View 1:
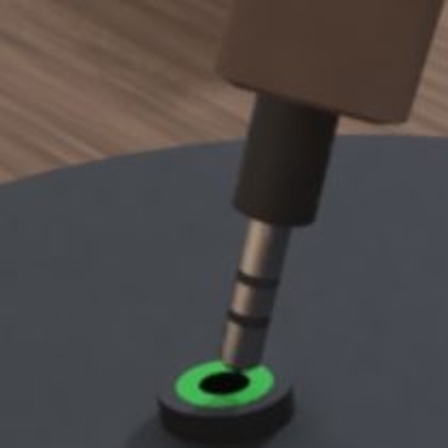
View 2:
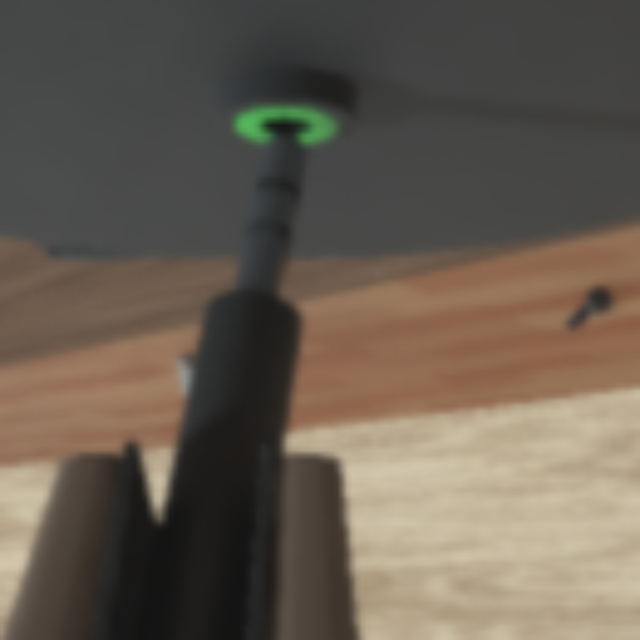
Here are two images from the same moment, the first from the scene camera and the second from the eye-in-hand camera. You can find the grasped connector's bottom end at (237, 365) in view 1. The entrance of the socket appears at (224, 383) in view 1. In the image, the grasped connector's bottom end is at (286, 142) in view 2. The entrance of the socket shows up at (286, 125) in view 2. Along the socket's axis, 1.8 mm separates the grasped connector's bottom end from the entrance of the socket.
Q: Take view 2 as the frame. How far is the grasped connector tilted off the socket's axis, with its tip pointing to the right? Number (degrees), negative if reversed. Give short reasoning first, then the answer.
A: Tip at (286, 142)
30 mm back along its center line: (206, 579)
If it were straight, that would be at (263, 611)
The difference has a component of 56.5 px to the left
At about 16.72 px/mm, that's 56.5 / 16.72 = 3.4 mm
Its back end leans asin(3.4 / 30) = 7° that way, so its tip points to the right
=> 7
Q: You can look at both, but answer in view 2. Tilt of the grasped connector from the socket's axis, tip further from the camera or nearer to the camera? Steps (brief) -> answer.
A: If it were straight, the grasped connector would be seen about 71° from end-on
It's seen about 55° from end-on
Its back end leans 71 - 55 = 16° nearer to the camera, so its tip points further from the camera
=> further
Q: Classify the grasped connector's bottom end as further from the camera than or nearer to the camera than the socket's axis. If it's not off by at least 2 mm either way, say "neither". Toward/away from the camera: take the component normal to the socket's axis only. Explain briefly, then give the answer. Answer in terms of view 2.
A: View 2: tip at (286, 142), socket at (286, 125)
View 1: tip at (237, 365), socket at (224, 383)
Let g be the gap along the axis, d the offset away from view 2's camera, and s the offset to the right in view 2
s ≈ 0.1 mm
In view 2 it looks 1.2 mm out along the axis: 0.94 g + 0.34 d = 1.2
In view 1 it looks 1.2 mm across the axis (right is positive): -0.96 d - 0.27 s = 1.2
Solving: g = 1.7 mm, d = -1.3 mm
=> neither
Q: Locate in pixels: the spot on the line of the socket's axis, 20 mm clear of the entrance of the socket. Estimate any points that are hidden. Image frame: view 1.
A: (200, 161)
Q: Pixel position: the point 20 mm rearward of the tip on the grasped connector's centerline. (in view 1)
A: (289, 140)
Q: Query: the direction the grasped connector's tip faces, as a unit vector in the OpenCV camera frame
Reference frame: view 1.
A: [-0.14, 0.90, 0.41]
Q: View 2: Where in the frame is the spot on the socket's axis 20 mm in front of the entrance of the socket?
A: (272, 408)
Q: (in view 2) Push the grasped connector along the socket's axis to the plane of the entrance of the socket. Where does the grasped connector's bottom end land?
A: (287, 120)
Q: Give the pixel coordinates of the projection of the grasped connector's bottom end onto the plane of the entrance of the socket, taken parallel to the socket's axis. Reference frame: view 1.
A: (239, 384)
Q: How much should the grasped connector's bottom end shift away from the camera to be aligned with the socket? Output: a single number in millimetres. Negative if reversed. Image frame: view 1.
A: 0.4
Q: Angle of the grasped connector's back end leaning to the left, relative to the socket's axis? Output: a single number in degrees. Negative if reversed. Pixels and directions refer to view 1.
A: -17
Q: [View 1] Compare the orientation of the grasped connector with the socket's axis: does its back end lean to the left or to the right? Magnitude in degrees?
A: right, 17 degrees
